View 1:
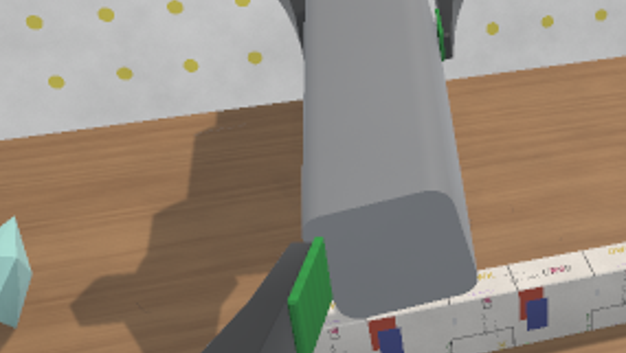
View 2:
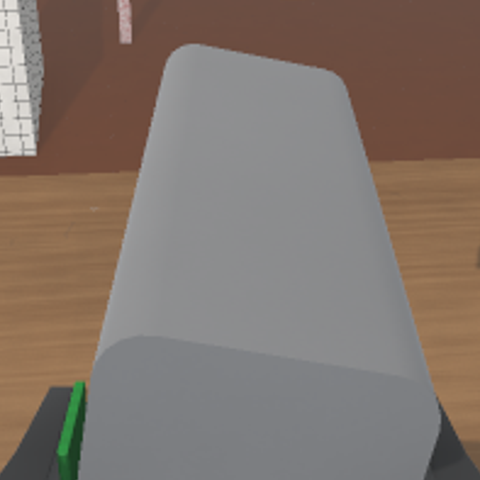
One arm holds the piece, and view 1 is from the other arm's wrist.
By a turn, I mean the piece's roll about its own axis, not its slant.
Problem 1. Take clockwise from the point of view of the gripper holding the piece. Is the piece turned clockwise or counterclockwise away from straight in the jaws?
Clockwise
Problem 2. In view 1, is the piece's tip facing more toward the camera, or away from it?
Toward
